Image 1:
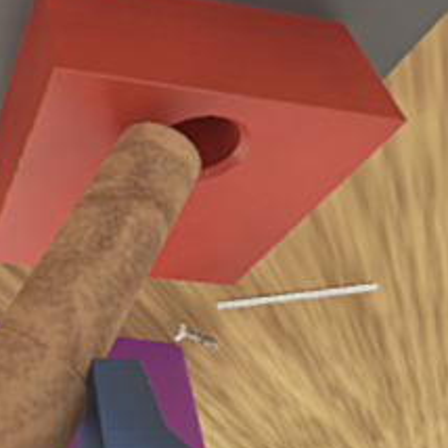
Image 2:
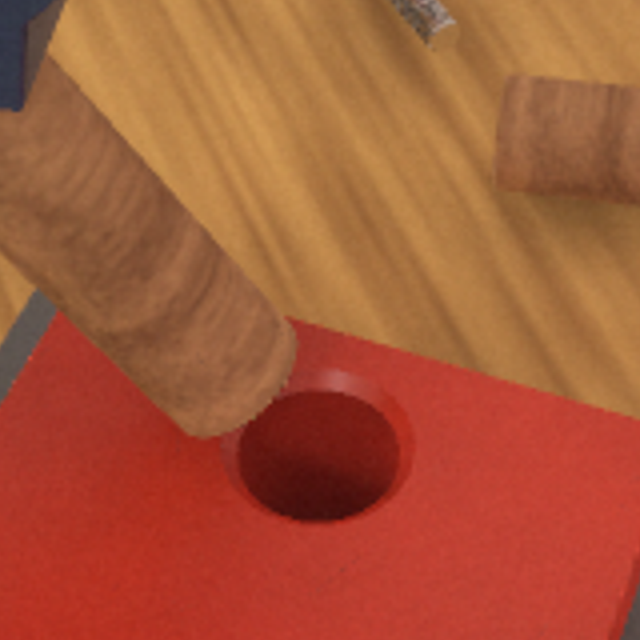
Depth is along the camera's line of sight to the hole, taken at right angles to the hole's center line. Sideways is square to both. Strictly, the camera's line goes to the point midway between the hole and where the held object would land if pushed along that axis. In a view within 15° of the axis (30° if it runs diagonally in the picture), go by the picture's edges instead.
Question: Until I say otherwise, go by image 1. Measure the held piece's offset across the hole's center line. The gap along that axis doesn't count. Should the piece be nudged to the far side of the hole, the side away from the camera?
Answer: Yes
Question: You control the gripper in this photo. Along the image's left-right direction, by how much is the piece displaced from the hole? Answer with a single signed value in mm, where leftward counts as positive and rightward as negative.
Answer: +7.5 mm
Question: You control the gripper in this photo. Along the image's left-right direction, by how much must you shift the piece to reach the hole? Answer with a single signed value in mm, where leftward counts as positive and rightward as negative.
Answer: -7.5 mm
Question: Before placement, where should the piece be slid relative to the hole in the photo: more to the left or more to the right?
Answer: It should be slid more to the right.
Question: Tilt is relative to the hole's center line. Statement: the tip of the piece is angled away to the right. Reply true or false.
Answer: true
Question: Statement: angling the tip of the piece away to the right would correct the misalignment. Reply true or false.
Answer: false
